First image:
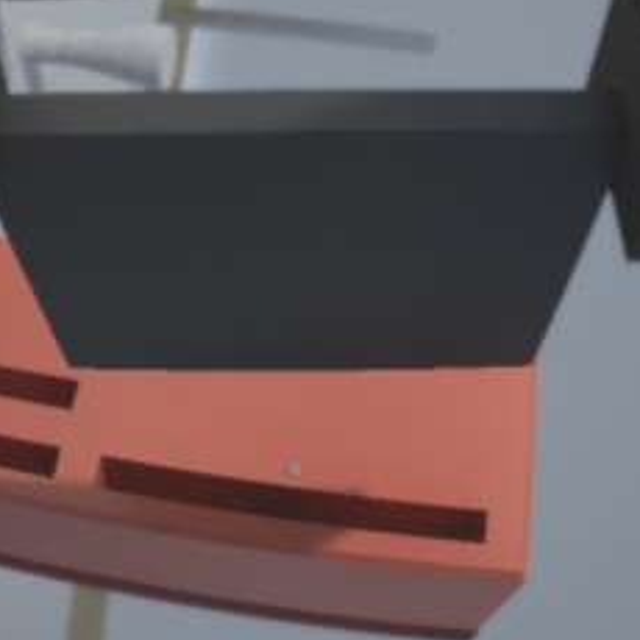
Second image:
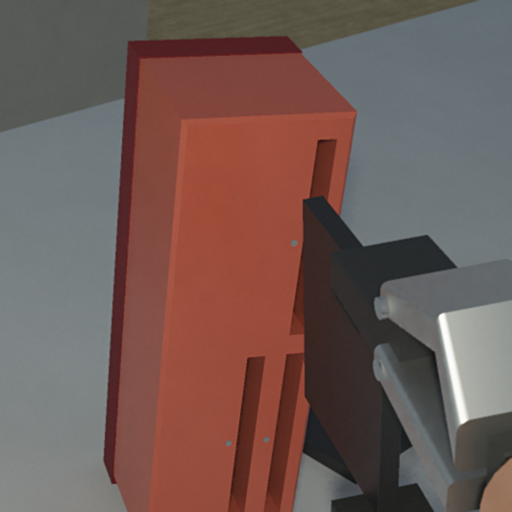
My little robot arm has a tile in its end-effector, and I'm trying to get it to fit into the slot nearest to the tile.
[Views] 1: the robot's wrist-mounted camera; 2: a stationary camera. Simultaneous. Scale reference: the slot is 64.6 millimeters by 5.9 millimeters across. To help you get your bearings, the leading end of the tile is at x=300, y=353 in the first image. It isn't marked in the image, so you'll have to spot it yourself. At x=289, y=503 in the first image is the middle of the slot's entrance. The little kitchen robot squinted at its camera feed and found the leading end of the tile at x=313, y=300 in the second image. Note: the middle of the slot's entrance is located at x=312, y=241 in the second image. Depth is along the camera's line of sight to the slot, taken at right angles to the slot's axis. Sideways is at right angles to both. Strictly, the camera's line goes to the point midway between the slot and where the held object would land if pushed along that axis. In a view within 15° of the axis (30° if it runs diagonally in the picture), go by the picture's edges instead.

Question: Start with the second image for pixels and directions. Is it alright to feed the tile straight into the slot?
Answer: No. Twist the tile 9° clockwise, as seen from its back end. Move the tile 9.5 mm right and 6.9 mm to the far side. Then slide it straight in.
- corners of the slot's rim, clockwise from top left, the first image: x=100, y=454, x=488, y=510, x=485, y=544, x=92, y=486
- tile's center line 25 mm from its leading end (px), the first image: x=298, y=261
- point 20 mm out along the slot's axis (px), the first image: x=289, y=462
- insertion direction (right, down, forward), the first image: [0.00, 0.61, 0.80]
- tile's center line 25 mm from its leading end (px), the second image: x=347, y=351
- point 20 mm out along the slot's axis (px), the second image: x=337, y=274
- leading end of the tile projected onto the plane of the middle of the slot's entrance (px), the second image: x=274, y=244
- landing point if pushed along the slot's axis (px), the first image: x=298, y=437
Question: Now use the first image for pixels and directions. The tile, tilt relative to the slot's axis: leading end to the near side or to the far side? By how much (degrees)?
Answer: 0°
